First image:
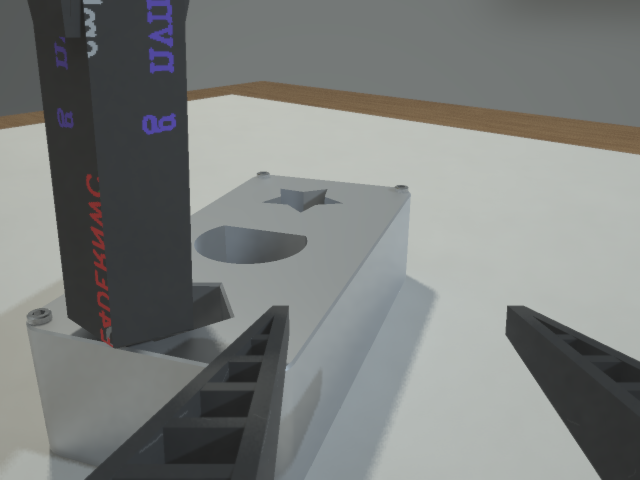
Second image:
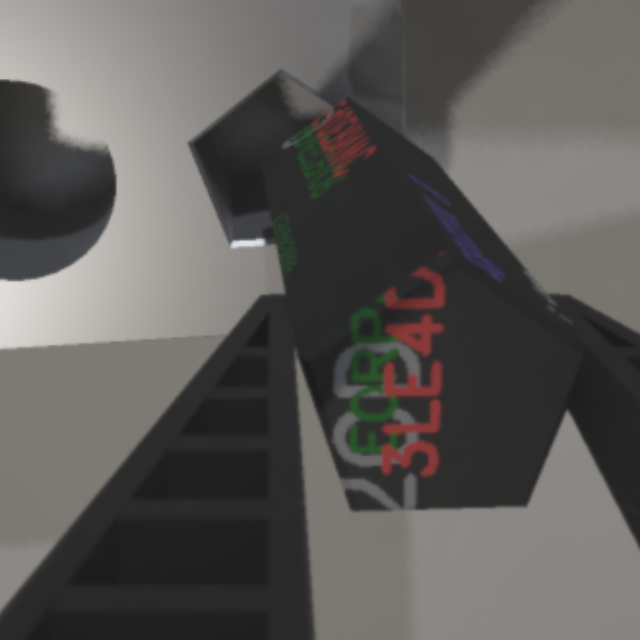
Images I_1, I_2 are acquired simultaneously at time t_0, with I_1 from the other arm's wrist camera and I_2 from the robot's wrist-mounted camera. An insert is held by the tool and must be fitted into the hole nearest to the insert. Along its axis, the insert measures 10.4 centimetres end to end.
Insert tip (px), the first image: [137, 316]
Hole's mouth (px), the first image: [172, 306]
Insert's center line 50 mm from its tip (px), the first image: [126, 149]
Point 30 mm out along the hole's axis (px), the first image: [164, 214]
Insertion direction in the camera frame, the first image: [0.00, 0.93, 0.37]
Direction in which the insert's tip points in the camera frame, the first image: [-0.05, 0.92, 0.39]
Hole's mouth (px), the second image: [285, 167]
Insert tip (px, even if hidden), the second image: [346, 185]
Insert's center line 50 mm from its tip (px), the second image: [380, 260]
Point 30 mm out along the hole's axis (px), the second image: [295, 214]
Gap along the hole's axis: 2.2 mm
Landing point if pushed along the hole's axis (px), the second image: [344, 182]
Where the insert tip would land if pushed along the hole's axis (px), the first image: [138, 322]

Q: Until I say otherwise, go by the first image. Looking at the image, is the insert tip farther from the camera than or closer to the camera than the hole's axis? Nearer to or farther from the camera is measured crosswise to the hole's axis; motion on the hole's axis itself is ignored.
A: Closer

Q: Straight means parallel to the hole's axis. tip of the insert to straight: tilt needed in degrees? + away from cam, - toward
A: -1.8°

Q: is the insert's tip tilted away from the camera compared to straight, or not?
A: yes

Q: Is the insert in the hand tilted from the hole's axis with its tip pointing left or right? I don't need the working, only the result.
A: Left

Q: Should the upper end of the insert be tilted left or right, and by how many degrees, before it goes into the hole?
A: Left, 2.5 degrees

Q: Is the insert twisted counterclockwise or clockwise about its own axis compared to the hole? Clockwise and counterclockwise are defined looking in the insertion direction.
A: Clockwise
